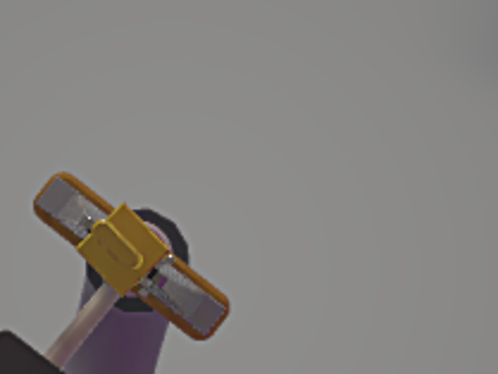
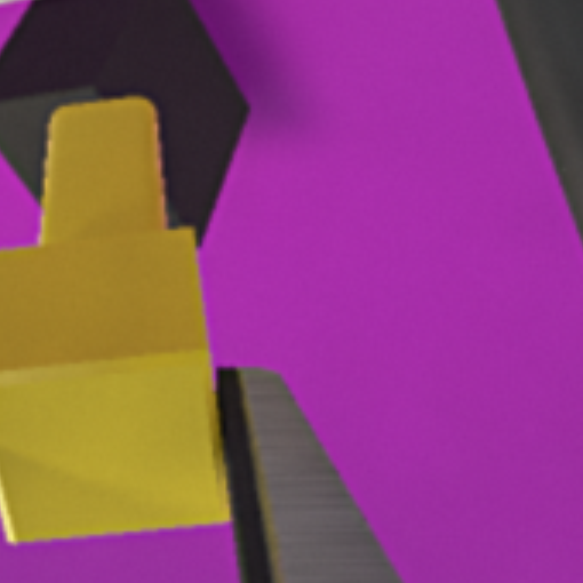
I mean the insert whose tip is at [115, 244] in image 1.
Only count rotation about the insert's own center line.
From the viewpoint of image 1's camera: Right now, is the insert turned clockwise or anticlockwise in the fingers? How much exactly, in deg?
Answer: 8 degrees clockwise
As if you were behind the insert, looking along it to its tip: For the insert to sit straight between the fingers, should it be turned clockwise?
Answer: yes
